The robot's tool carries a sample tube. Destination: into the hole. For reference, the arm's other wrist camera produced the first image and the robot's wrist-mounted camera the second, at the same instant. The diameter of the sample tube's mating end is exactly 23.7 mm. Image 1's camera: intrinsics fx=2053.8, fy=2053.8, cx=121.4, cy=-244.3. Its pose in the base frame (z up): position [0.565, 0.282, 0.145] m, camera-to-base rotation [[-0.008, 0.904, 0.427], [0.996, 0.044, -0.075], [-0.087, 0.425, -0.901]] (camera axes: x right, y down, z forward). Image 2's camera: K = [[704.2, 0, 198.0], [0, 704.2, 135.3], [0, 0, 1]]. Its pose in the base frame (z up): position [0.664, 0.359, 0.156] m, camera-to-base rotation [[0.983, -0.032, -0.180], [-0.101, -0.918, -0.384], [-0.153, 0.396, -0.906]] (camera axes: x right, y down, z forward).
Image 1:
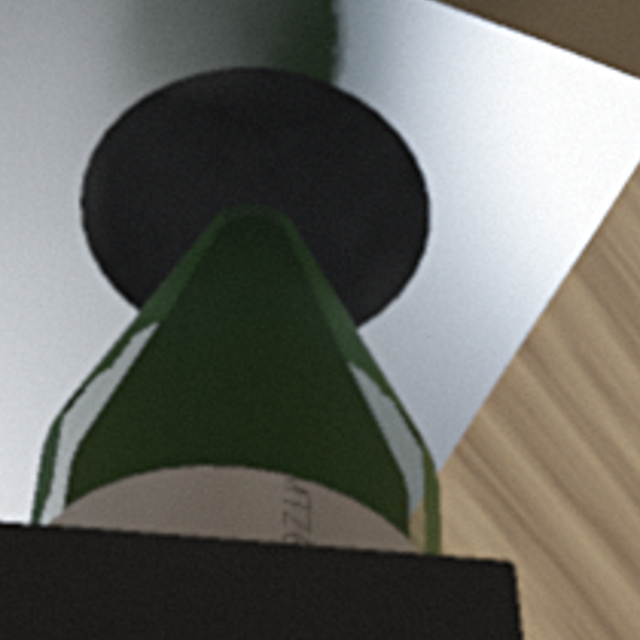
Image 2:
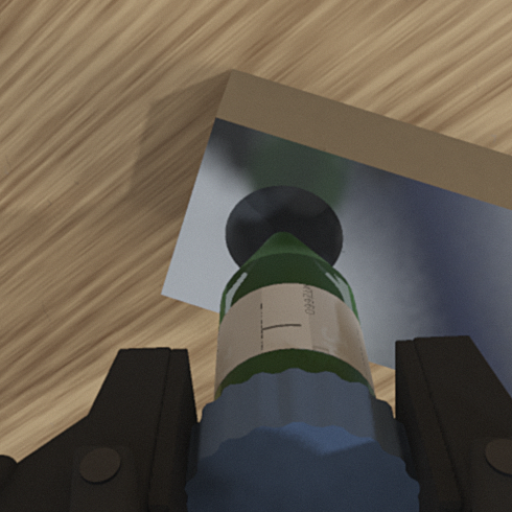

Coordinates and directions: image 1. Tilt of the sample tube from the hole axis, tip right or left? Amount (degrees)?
1° right
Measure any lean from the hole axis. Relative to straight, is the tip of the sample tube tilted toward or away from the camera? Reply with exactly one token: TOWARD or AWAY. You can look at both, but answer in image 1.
TOWARD
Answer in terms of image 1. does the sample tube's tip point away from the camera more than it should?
no
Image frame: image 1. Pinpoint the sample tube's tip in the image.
(253, 236)
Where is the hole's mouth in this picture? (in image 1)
(254, 214)
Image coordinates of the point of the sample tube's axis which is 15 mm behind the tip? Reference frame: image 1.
(242, 406)
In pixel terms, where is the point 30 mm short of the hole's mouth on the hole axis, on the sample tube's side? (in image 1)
(239, 549)
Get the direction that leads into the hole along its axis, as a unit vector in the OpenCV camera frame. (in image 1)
[0.09, -0.42, 0.90]
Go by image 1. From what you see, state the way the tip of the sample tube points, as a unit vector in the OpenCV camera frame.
[0.10, -0.50, 0.86]
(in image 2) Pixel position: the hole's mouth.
(283, 237)
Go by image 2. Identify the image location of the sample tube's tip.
(282, 244)
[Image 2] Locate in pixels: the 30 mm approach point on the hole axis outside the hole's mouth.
(275, 331)
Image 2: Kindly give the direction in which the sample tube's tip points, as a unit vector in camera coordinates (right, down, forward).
[0.07, -0.40, 0.91]
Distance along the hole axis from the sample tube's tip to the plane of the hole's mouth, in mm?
2.4 mm
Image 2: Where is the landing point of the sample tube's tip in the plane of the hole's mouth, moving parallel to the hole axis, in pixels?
(283, 238)
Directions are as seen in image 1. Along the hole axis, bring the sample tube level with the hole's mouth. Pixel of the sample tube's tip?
(254, 214)
